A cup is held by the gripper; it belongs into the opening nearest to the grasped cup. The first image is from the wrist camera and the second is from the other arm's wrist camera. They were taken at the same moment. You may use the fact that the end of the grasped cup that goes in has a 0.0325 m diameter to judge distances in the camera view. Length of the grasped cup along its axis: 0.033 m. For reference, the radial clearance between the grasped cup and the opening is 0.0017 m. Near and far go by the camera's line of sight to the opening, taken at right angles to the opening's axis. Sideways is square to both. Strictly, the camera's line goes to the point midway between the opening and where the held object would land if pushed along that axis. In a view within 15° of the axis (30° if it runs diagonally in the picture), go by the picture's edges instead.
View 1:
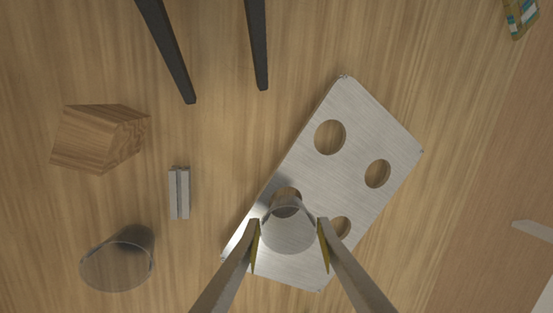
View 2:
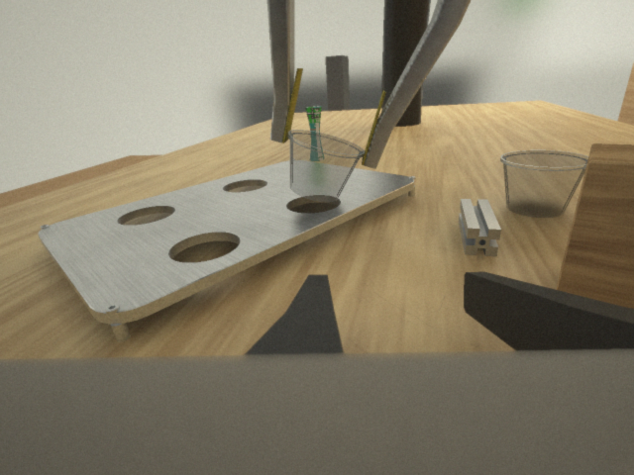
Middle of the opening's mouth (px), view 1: (285, 202)
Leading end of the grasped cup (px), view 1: (287, 209)
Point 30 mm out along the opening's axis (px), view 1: (296, 219)
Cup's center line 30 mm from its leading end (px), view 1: (288, 228)
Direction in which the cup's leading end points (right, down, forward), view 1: [0.05, -0.29, 0.96]
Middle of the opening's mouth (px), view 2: (313, 203)
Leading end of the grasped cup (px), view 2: (314, 191)
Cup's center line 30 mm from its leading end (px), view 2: (325, 146)
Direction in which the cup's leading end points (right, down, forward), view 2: [-0.24, 0.86, 0.45]
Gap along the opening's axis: 7.2 mm
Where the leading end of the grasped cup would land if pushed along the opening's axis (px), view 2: (315, 201)
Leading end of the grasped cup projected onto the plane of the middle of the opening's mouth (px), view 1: (285, 205)

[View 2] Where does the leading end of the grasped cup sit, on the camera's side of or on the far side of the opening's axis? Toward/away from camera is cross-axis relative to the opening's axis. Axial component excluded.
Far side

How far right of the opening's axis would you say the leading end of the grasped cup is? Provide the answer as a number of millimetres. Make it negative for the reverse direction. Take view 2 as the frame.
1.1

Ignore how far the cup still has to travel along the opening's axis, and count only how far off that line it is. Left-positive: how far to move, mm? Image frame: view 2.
1.1 mm

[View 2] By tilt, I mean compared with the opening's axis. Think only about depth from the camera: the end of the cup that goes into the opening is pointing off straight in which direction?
Away from the camera

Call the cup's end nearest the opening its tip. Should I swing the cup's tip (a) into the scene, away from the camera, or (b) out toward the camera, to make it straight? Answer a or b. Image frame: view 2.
b

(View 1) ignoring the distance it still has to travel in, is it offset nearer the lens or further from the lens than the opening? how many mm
further from the lens, 2.4 mm
